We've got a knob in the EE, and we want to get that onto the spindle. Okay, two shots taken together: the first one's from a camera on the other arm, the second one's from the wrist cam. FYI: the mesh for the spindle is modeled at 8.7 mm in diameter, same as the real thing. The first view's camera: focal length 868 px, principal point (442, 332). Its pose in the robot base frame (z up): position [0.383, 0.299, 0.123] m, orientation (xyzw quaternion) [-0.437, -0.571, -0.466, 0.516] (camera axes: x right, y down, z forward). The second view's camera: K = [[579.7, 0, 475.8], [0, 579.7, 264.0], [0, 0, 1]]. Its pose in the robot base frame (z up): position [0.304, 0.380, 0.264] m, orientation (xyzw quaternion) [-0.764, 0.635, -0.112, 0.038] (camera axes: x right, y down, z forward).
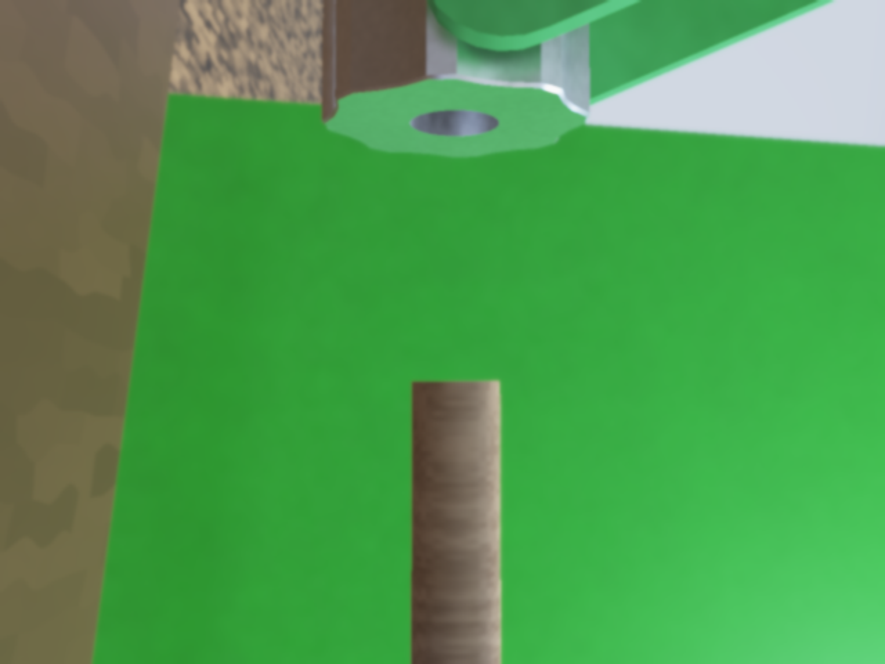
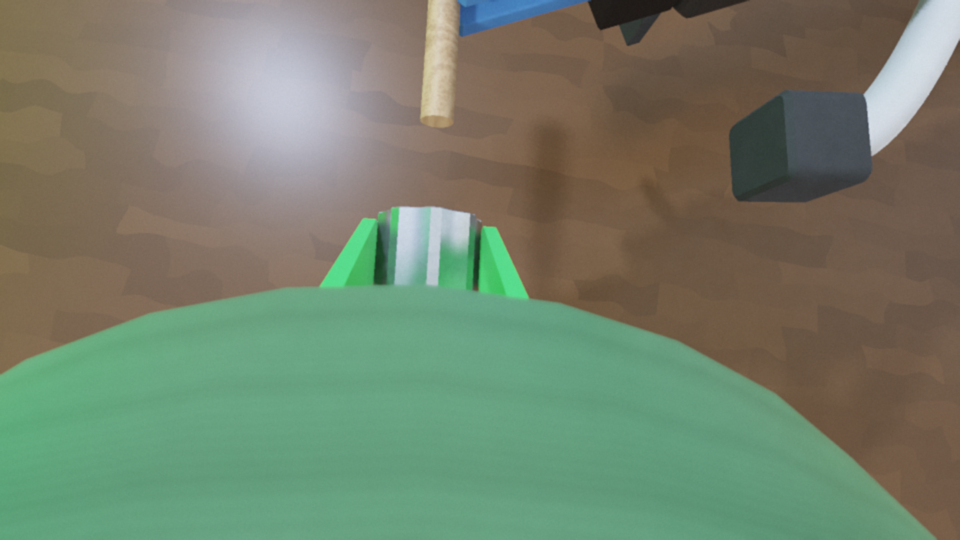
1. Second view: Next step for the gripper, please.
It's lined up and straight, so push it straight on.
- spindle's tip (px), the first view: (455, 381)
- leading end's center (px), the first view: (454, 123)
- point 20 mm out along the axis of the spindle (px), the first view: (455, 180)
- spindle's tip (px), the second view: (436, 121)
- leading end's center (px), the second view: (430, 217)
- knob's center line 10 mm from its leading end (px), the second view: (428, 255)
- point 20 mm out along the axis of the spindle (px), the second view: (432, 195)
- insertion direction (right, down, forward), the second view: [0.05, -0.99, 0.12]
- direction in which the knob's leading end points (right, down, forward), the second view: [0.05, -0.99, 0.13]
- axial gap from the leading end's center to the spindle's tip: 25.8 mm
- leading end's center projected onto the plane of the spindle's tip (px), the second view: (436, 121)
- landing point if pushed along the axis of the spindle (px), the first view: (455, 381)
